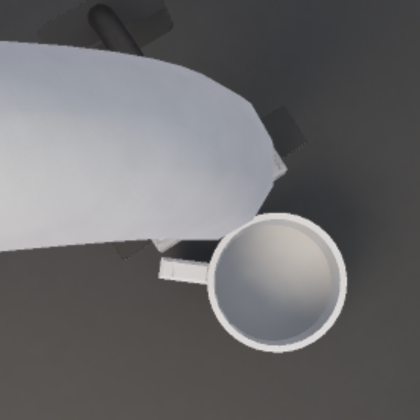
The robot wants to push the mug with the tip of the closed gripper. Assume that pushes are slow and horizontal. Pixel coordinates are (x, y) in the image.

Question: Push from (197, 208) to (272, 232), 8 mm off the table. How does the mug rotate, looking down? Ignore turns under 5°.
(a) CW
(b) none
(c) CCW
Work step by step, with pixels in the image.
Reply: In the image, it goes mostly right.
The center of mass is at (264, 281).
The push's line passes above the center of mass.
Pushing right, above the center of mass, turns it clockwise.
Answer: a
